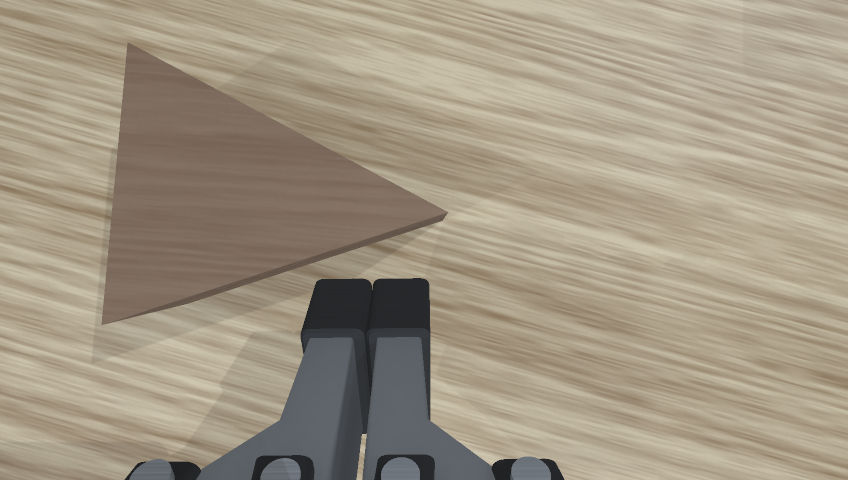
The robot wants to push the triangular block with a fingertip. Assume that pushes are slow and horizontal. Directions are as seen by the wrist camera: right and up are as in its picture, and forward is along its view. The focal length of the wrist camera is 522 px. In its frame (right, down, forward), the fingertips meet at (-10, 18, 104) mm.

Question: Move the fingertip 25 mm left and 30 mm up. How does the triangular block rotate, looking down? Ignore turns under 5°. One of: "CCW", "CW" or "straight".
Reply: CCW

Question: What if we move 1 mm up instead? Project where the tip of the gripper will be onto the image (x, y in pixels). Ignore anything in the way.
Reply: (375, 323)

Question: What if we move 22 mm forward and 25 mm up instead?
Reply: (384, 210)
